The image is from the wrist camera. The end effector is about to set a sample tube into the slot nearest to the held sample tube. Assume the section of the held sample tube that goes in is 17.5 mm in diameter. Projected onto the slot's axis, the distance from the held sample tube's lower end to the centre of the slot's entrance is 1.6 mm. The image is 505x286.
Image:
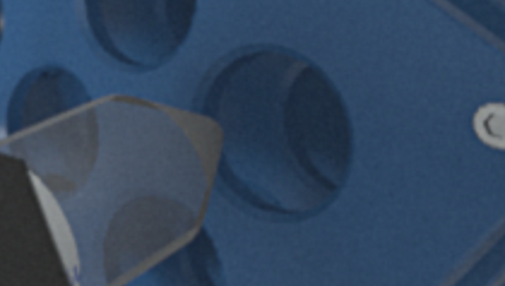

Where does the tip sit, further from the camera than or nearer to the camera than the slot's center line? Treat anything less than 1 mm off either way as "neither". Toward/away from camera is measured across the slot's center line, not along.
further
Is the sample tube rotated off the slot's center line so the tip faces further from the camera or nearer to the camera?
further
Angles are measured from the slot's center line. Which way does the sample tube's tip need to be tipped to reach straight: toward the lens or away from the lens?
Toward the lens, by 2°.
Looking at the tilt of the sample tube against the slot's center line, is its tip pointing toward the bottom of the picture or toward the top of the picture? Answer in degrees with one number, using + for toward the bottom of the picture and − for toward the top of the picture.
-13
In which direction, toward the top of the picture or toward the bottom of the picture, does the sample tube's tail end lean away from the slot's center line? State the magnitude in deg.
13° down
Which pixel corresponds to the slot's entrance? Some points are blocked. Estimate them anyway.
(266, 131)
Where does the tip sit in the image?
(206, 134)
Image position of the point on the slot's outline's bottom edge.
(280, 214)
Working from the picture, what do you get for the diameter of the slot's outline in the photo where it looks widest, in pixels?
168
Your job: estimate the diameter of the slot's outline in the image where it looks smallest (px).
142
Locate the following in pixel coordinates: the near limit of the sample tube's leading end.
(222, 132)
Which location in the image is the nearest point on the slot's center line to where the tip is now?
(258, 132)
